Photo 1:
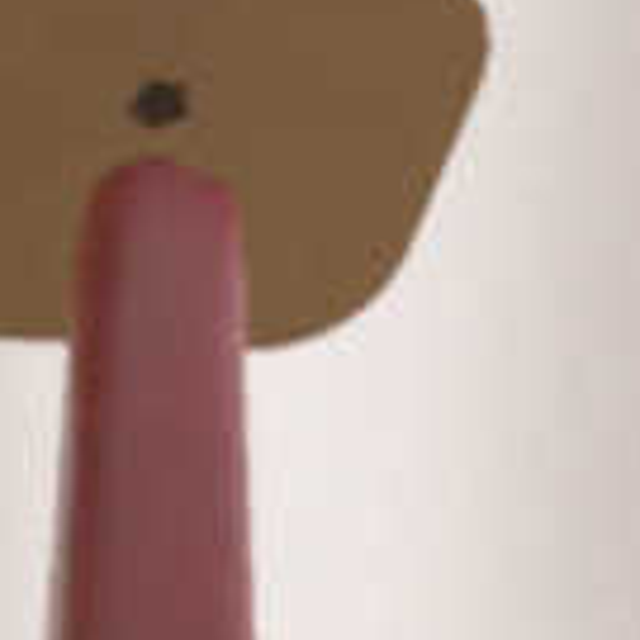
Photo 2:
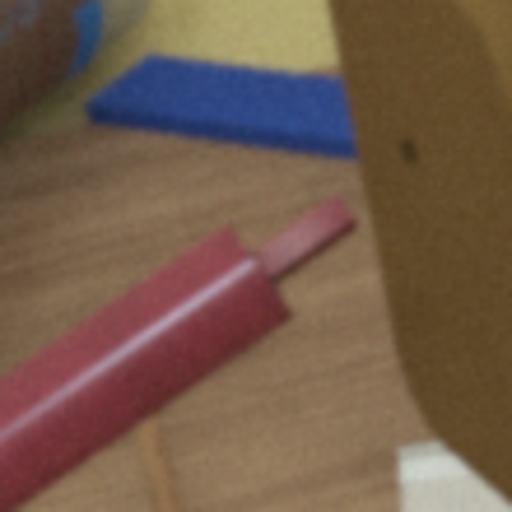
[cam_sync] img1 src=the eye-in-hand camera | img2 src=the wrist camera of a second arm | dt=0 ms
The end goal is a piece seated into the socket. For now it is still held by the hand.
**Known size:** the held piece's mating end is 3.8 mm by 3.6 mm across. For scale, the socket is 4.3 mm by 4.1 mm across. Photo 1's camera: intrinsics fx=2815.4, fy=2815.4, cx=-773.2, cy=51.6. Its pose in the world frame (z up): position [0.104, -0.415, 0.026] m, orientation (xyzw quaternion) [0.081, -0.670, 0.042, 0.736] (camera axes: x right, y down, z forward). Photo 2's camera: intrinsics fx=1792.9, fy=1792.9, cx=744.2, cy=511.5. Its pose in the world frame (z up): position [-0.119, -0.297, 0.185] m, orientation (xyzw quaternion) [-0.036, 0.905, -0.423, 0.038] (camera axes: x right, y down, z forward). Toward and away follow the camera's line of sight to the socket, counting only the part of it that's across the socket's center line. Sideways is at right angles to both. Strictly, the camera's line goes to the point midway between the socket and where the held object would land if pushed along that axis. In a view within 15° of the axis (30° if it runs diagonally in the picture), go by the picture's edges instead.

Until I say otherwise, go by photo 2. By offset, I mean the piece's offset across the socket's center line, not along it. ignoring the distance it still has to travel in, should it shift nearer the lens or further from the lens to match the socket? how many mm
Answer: nearer the lens, 0.9 mm

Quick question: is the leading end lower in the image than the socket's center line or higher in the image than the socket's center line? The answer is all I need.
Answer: Lower

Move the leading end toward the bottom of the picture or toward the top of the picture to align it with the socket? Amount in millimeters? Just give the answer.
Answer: Up, 2.4 mm

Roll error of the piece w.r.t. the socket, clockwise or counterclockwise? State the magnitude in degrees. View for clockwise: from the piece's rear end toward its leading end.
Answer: Counterclockwise, 4°

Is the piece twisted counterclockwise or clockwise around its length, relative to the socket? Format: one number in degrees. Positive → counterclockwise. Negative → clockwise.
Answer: 4

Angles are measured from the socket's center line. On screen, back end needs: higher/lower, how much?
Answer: Higher, 13°

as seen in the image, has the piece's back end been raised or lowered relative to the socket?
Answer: it's been lowered.

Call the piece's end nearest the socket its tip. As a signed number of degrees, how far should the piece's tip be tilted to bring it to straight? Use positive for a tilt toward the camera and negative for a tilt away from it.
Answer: -18°

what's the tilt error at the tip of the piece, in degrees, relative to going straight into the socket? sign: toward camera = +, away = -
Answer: +18°
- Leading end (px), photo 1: x=156, y=178
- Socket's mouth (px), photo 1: x=159, y=104
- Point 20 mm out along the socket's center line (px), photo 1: x=265, y=303
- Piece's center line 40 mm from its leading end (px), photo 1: x=149, y=514
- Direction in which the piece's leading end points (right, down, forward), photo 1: [0.30, -0.38, 0.88]
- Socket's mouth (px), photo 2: x=410, y=157
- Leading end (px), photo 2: x=348, y=209
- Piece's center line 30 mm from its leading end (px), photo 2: x=80, y=394
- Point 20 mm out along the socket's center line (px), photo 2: x=219, y=231
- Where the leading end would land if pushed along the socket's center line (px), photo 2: x=416, y=182
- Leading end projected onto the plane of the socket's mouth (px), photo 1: x=120, y=108
